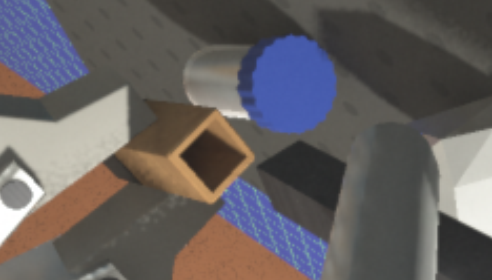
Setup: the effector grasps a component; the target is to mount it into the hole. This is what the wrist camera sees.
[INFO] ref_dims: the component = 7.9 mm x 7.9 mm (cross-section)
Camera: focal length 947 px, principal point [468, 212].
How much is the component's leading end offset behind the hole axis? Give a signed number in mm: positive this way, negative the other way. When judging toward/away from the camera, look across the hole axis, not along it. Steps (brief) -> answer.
Tip at [284, 173], hole at [214, 156]
Gap along the axis ≈ 10.9 mm
Pushed straight in, it lands at [246, 166]
Its miss has a component of 33.8 px away from the viewer
Scale that way ≈ 5.79 px/mm
Offset = 33.8 / 5.79 = 5.8 mm
Answer: 5.8

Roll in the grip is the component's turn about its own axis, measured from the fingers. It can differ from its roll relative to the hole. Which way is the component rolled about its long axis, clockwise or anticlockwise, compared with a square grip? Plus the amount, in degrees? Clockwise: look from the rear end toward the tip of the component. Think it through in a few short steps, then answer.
Across its tip, its midline runs from [265, 185] to [303, 162]
Square in the fingers, that would run from [265, 185] to [303, 162]
So it's rolled about 0°
Answer: 0 degrees

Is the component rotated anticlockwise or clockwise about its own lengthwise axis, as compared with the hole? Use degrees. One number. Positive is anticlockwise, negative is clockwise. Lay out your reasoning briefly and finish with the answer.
Across its tip, its midline runs from [265, 185] to [303, 162]
Matched to the hole, that would run from [268, 189] to [301, 158]
So it's rolled about 13° clockwise
Answer: -13

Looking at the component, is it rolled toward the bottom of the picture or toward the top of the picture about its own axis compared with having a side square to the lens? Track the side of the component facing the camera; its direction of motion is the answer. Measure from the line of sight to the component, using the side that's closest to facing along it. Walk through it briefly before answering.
Across its tip, its midline runs from [265, 185] to [303, 162]
Square to the camera, that would run from [273, 194] to [296, 153]
So it's rolled about 33° toward the top of the picture
Answer: up

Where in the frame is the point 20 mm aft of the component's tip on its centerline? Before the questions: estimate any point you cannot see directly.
[363, 217]

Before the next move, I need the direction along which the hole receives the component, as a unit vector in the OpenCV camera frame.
[-0.69, -0.14, 0.71]

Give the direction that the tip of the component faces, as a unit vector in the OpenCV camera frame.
[-0.66, -0.32, 0.68]

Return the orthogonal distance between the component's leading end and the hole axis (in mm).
5.9
